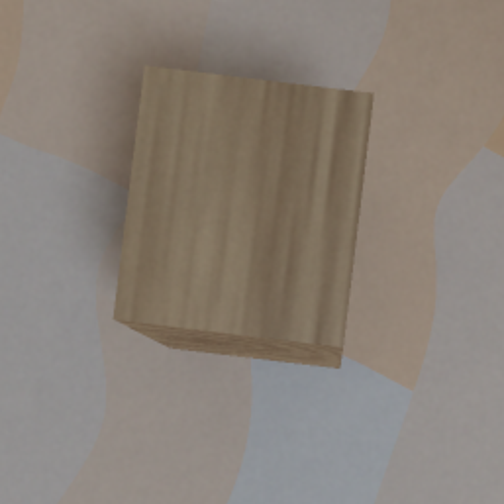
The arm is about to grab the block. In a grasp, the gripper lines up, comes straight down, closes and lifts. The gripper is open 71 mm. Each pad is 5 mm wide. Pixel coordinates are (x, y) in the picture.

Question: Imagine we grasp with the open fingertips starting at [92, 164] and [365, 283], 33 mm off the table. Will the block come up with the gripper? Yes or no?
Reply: Yes
